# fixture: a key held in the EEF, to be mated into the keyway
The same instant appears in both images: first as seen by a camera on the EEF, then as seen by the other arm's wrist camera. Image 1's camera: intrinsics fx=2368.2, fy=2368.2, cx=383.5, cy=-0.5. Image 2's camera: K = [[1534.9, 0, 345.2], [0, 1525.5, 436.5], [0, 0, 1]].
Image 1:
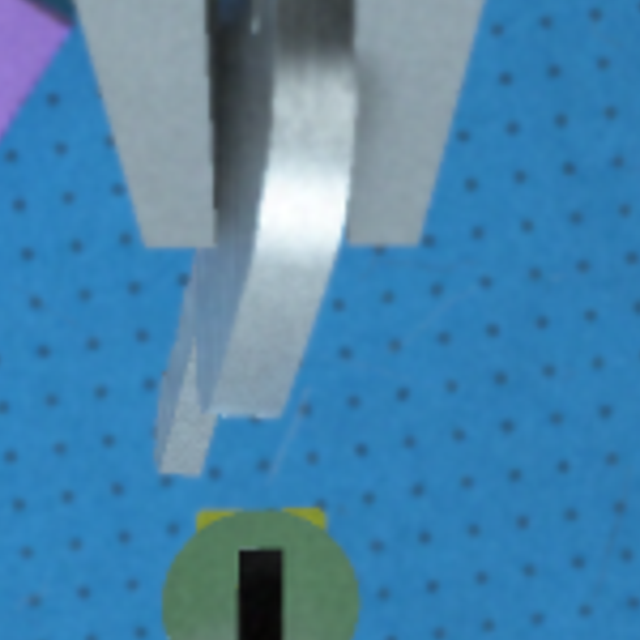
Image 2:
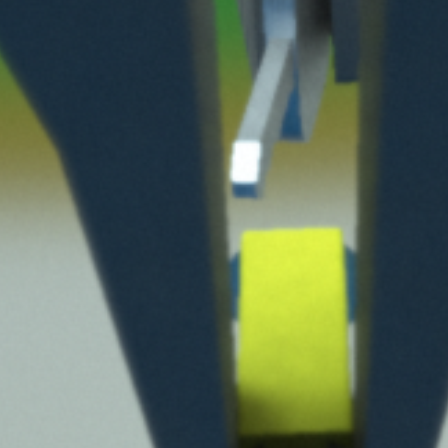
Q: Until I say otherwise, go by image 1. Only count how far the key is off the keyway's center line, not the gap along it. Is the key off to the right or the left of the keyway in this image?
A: The left
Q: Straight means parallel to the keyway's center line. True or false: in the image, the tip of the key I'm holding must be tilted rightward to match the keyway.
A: True
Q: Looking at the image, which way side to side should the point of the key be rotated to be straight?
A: Right
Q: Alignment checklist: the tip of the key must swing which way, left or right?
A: right
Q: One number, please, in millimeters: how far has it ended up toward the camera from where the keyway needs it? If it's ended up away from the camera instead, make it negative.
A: -2 mm
